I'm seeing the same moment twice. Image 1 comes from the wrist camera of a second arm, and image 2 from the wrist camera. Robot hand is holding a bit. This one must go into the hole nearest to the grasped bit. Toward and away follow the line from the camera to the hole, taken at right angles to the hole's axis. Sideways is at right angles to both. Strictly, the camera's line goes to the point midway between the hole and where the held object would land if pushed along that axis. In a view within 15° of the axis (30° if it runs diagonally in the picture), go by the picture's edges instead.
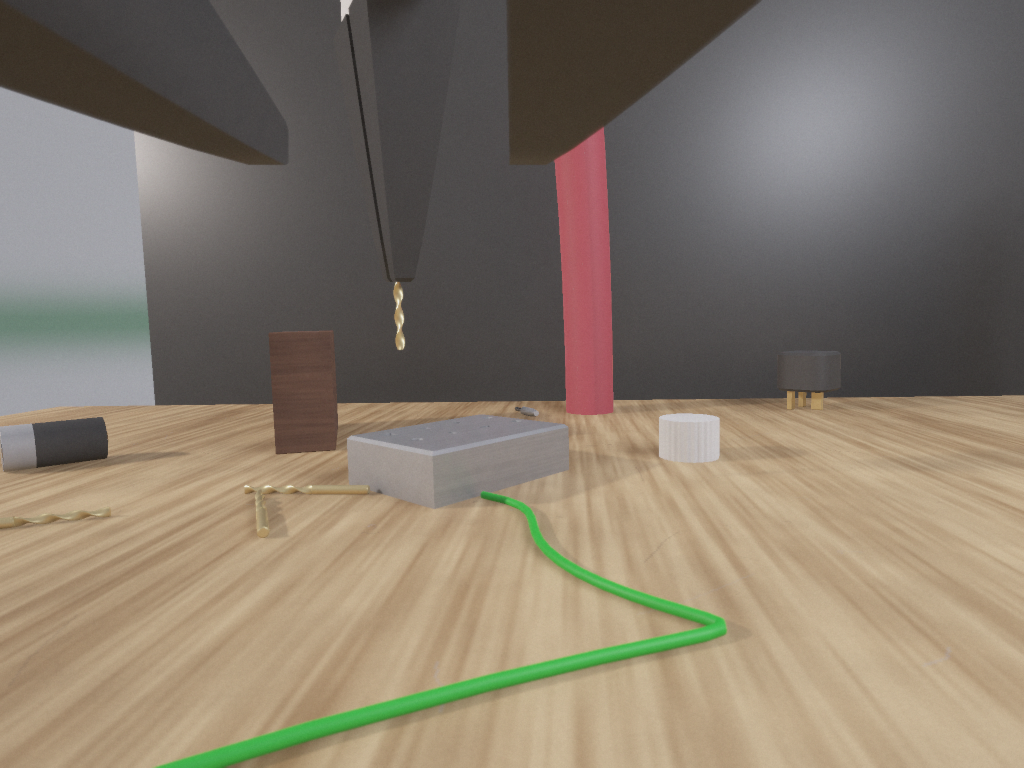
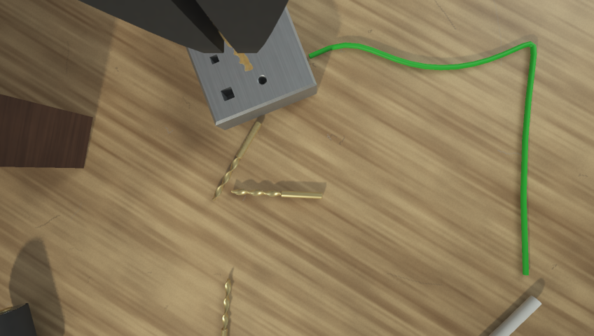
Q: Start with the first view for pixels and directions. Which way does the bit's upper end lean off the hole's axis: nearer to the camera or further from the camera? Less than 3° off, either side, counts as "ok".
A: ok
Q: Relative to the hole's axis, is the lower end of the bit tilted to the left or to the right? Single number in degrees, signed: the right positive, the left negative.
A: 0
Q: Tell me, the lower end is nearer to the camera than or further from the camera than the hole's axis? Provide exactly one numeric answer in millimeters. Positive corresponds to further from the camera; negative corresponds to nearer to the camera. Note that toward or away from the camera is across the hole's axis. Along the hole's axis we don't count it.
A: -2
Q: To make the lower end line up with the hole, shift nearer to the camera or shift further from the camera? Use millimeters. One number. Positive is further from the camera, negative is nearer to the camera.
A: 2
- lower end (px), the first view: (400, 349)
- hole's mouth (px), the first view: (416, 439)
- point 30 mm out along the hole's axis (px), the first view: (414, 375)
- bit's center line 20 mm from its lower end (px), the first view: (398, 305)
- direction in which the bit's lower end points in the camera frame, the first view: [0.02, 1.00, 0.09]
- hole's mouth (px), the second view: (262, 80)
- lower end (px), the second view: (248, 68)
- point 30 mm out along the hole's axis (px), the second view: (253, 64)
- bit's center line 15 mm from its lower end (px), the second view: (242, 58)
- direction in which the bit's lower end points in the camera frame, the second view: [0.06, 0.00, 1.00]
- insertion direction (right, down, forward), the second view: [0.06, 0.00, 1.00]
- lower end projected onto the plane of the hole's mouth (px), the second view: (262, 90)
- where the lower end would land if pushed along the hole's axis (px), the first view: (404, 440)
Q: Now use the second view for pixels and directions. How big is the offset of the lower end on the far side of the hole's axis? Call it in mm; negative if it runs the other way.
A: -5
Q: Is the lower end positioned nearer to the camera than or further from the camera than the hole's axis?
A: nearer
